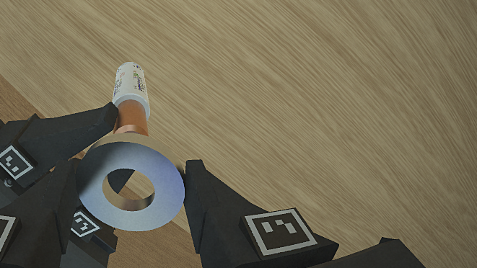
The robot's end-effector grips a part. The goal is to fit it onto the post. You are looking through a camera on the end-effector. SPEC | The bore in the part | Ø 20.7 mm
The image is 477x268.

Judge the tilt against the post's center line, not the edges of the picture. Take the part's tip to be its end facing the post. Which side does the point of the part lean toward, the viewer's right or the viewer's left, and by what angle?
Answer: The viewer's right, 12°
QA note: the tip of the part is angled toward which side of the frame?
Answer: Right
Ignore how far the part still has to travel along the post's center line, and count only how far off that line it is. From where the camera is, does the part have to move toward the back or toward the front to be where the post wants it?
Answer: front
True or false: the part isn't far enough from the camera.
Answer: False
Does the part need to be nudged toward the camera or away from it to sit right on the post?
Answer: Toward it
